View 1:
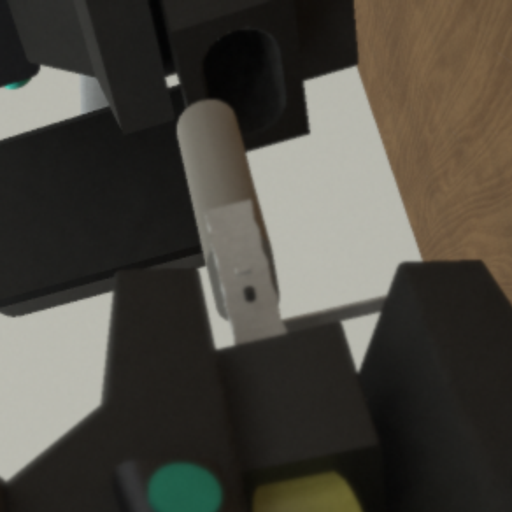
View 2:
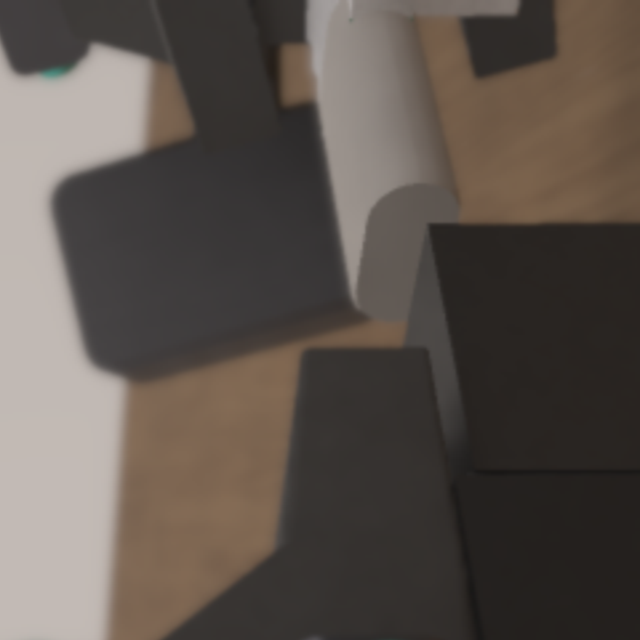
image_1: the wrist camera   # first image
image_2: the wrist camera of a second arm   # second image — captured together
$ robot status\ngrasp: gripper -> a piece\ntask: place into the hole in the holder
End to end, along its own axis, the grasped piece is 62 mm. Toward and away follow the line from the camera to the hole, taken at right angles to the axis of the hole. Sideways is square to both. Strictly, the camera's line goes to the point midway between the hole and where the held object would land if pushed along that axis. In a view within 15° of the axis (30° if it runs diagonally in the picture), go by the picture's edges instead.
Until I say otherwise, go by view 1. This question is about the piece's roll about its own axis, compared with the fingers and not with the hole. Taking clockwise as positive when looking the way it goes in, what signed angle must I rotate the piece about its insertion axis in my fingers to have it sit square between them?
17°
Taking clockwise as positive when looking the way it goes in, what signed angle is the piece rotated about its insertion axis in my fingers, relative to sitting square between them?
-17°
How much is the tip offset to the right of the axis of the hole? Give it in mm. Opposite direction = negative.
-5.1
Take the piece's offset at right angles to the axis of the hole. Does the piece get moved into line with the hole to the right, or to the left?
right
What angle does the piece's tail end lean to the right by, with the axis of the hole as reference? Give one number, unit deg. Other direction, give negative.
-1
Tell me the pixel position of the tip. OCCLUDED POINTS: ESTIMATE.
(209, 144)
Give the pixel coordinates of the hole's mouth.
(243, 85)
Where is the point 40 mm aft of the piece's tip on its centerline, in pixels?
(283, 439)
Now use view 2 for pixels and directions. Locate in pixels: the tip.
(406, 255)
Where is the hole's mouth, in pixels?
(506, 343)
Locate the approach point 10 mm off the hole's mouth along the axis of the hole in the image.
(482, 235)
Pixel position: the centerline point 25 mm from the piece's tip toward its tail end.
(358, 27)
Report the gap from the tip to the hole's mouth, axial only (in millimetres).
8.0 mm
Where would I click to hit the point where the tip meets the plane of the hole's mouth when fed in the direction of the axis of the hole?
(421, 343)
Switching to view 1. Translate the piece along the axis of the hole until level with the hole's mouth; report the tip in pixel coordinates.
(197, 99)
